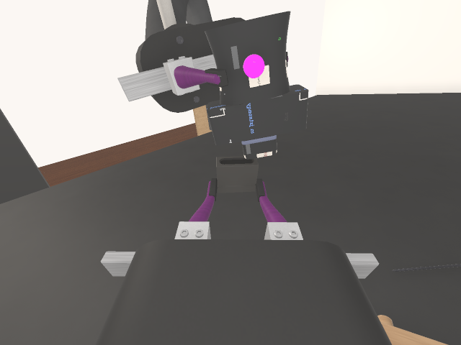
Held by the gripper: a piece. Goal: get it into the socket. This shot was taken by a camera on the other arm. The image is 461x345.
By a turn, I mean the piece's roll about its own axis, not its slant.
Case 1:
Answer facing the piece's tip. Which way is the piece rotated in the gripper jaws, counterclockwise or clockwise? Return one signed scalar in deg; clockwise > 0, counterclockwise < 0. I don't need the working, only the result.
-25

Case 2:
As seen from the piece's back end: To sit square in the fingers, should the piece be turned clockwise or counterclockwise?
counterclockwise

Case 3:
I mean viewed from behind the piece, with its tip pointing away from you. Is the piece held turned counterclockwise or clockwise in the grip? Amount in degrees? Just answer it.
clockwise, 25°
